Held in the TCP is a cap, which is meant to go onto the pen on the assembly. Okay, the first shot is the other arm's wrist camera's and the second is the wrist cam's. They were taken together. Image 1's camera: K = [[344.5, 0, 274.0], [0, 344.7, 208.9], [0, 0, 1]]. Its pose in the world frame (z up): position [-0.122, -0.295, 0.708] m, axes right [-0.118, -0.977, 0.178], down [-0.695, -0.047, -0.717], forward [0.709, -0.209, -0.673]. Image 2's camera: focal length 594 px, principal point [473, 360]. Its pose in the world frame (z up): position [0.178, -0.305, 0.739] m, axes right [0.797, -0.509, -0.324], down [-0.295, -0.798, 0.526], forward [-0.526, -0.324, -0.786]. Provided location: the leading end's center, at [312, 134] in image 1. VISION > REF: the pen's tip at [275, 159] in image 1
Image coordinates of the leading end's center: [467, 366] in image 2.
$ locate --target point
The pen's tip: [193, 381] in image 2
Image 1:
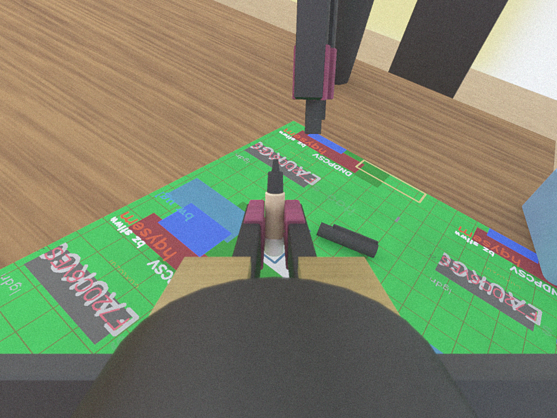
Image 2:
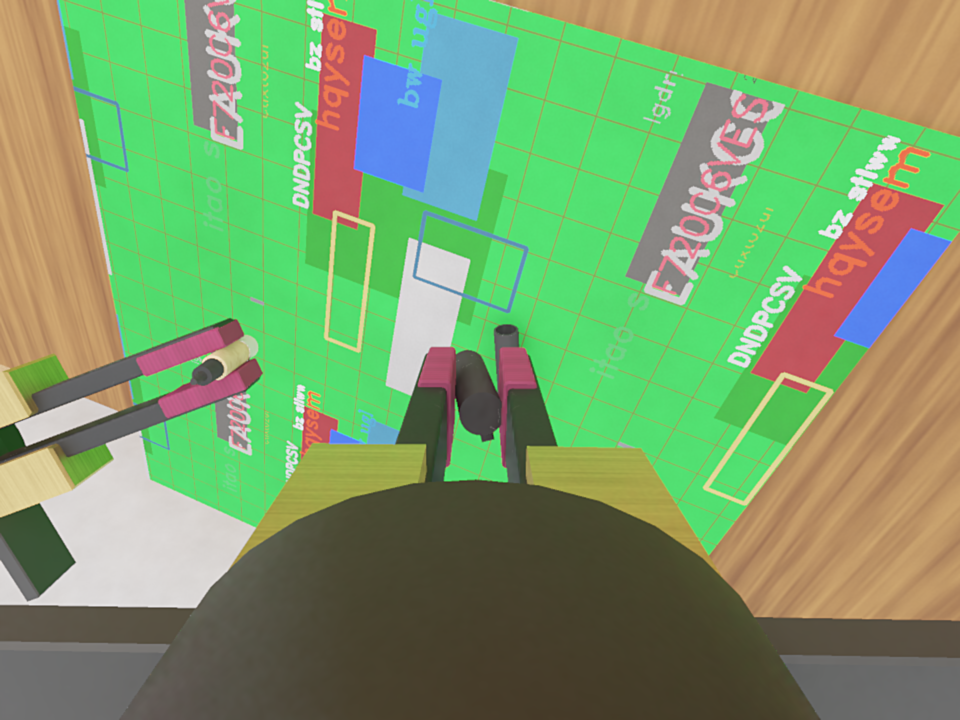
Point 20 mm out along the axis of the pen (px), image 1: [276, 112]
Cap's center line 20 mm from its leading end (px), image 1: [314, 103]
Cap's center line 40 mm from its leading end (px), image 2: [479, 405]
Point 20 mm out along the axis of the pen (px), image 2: [161, 403]
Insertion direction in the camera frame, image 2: [0.01, -0.28, 0.96]
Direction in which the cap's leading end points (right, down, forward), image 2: [-0.09, -0.24, 0.97]
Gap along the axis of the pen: 0.07 cm
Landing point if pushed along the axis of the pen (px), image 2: [467, 365]
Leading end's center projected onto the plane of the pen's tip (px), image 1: [312, 135]

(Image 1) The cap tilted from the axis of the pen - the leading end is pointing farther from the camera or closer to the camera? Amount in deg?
Closer, 5.9°

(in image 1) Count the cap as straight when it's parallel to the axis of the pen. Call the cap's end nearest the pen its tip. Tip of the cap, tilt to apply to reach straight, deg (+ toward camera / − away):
-5.9°

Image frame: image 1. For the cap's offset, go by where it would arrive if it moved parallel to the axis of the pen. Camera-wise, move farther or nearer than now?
Nearer

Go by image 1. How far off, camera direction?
87.1 mm too far from the camera.

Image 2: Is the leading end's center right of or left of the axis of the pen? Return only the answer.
Right

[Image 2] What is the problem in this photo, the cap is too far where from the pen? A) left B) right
B
